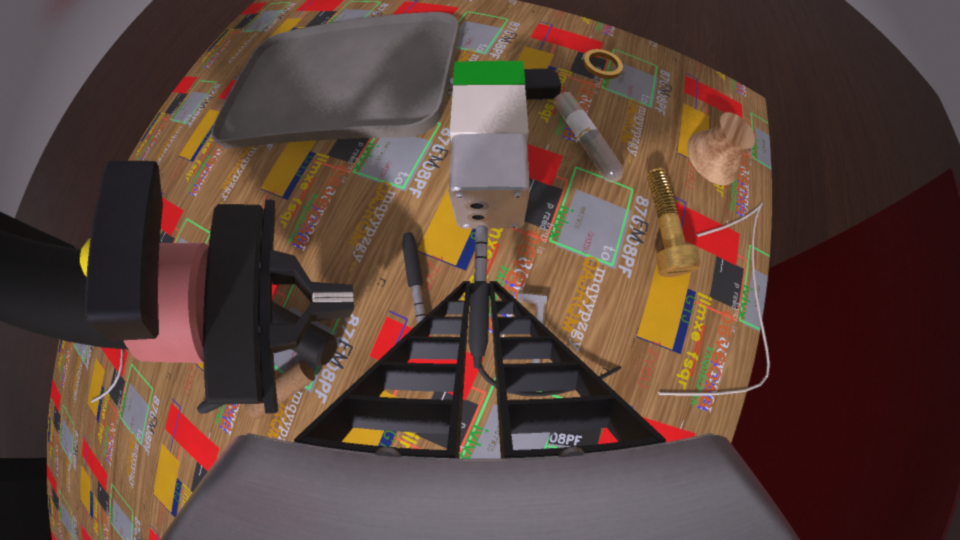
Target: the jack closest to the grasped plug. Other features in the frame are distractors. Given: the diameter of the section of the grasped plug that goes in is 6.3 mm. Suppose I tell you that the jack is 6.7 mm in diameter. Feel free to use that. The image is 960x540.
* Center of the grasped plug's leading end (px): [482, 226]
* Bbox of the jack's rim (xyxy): [471, 214, 484, 219]
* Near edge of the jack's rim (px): [478, 214]
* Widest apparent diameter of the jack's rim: 13 px
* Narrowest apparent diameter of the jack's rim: 5 px
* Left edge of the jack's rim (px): [471, 217]
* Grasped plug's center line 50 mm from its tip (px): [478, 323]
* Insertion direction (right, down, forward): [0.01, -0.96, 0.27]
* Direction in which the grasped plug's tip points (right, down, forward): [0.03, -0.98, 0.19]
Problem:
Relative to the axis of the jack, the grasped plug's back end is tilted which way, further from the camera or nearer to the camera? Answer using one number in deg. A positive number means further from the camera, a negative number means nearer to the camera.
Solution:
4
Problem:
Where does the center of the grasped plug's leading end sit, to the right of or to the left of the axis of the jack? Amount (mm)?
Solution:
Right, 2.2 mm
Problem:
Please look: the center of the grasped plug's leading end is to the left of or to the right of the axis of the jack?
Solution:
Right
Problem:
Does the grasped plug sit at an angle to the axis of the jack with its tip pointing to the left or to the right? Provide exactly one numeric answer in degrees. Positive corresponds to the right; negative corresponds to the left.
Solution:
1
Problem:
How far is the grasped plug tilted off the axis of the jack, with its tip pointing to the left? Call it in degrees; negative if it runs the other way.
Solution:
-1
